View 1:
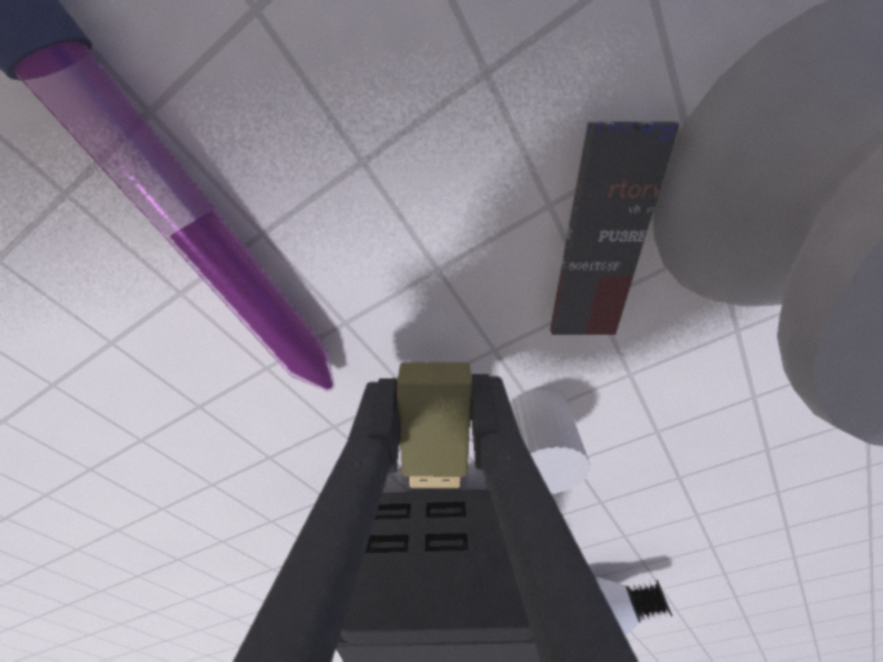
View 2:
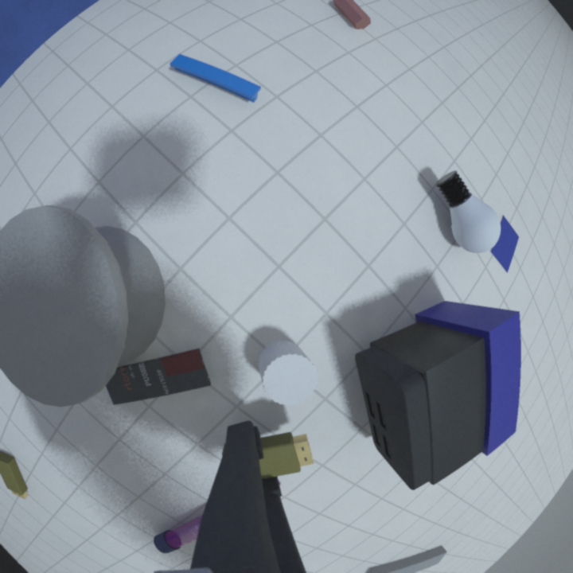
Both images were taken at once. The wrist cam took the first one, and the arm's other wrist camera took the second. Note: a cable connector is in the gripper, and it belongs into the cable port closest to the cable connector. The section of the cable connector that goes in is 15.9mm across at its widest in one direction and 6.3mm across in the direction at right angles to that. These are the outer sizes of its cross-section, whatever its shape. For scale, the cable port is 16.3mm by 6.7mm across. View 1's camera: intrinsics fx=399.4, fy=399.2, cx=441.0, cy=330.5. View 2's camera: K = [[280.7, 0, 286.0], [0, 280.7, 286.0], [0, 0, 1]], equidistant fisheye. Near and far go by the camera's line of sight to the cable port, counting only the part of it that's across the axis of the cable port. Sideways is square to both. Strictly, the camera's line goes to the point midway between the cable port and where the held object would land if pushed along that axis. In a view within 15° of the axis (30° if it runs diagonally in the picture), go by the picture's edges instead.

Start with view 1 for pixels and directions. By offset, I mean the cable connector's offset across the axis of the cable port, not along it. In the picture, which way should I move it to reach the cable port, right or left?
right
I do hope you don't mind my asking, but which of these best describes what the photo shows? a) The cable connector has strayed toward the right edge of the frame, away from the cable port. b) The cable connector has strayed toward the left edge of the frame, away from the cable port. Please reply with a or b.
b
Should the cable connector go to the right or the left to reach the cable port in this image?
The right
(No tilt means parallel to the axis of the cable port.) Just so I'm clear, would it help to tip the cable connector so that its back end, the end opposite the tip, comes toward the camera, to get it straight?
Yes
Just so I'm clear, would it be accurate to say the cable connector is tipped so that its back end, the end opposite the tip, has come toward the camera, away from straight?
No
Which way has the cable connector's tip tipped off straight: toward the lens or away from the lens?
Toward the lens, by 7°.
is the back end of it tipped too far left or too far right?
right
